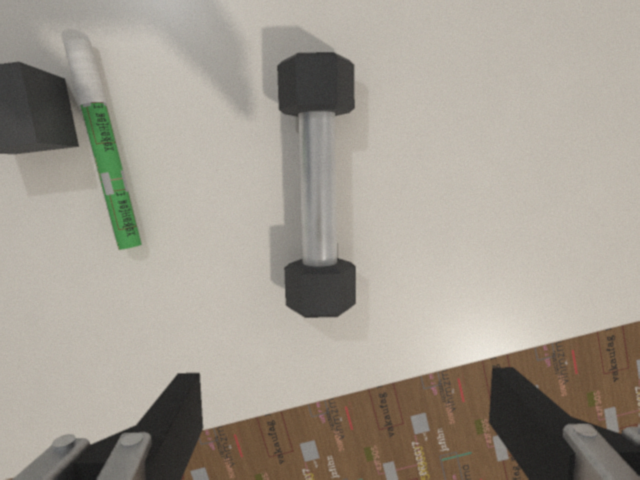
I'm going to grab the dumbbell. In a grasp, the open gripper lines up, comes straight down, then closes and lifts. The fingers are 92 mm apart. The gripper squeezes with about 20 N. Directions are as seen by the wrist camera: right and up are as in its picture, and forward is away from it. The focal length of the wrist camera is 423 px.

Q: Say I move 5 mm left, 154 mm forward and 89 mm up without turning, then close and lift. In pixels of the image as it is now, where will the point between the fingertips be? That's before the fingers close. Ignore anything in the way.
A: [325, 183]

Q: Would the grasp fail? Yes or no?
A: No

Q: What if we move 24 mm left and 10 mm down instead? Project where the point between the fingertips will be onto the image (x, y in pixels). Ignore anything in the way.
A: [272, 431]

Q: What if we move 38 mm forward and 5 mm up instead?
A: [340, 352]
